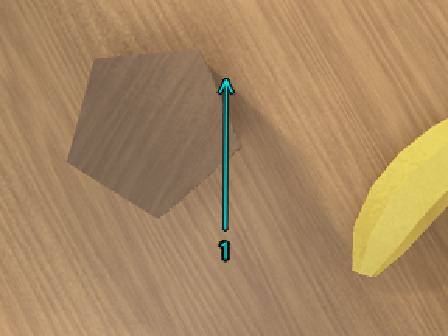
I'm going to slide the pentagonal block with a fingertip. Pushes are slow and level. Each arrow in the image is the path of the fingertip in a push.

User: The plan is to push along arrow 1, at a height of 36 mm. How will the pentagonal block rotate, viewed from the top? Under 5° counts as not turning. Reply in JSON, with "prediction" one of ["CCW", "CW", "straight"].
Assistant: {"prediction": "CCW"}
